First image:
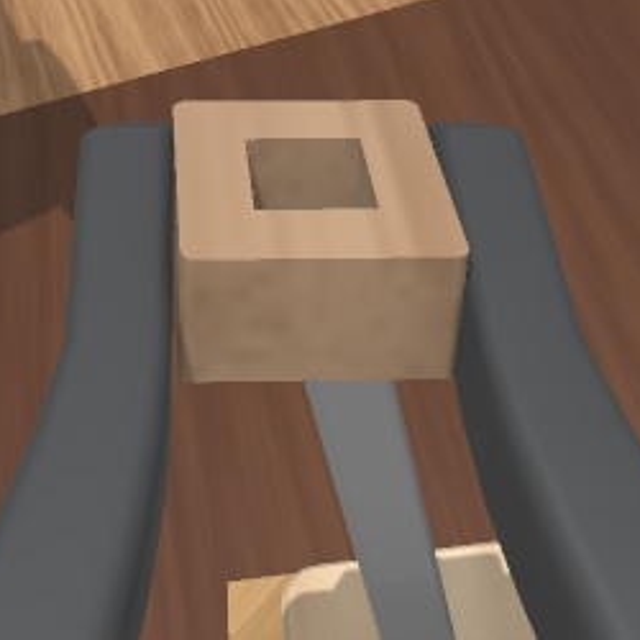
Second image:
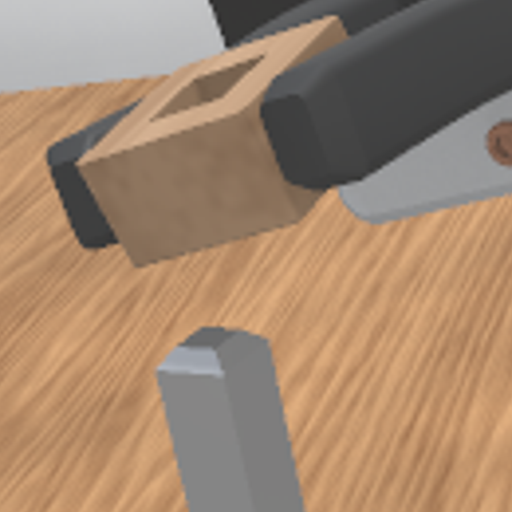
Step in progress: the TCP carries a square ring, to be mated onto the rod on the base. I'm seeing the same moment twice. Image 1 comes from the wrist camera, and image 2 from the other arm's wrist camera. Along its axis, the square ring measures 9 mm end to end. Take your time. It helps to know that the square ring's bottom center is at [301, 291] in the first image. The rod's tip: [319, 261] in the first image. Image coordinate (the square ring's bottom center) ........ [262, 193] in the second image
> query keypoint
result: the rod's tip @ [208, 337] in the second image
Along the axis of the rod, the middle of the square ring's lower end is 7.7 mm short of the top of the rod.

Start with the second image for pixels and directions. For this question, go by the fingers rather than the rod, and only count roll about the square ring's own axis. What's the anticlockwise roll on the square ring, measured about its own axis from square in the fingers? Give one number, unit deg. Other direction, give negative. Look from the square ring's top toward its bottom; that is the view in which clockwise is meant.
2
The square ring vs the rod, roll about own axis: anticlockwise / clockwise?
anticlockwise
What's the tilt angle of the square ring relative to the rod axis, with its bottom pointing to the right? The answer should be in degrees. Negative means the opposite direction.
16
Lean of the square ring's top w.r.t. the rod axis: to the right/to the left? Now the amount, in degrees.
left, 16°
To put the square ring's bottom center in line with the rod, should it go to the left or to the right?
left
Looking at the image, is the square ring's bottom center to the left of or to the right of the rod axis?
right
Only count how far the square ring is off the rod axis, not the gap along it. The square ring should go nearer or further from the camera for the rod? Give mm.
Nearer, 7.1 mm.
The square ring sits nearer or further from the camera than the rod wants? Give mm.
Further, 7.1 mm.
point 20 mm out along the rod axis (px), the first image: [264, 54]
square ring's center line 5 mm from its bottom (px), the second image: [233, 137]
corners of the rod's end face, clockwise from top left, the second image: [175, 346], [202, 326], [240, 329], [214, 349]
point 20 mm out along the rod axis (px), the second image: [154, 82]
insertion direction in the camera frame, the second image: [0.10, 0.88, 0.47]
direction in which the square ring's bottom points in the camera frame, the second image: [0.37, 0.80, 0.48]
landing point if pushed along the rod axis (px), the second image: [281, 286]
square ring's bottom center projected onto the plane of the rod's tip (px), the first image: [322, 367]
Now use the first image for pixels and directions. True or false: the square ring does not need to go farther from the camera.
False
